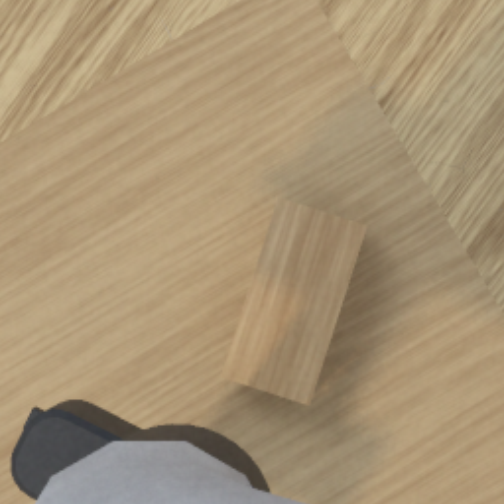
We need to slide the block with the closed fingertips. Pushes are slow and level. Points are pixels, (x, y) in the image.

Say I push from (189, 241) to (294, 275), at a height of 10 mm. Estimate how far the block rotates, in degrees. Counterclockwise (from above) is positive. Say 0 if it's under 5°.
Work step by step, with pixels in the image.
In the image, it goes mostly right.
The center of mass is at (294, 300).
The push's line passes above the center of mass.
Pushing right, above the center of mass, turns it clockwise.
Answer: -23
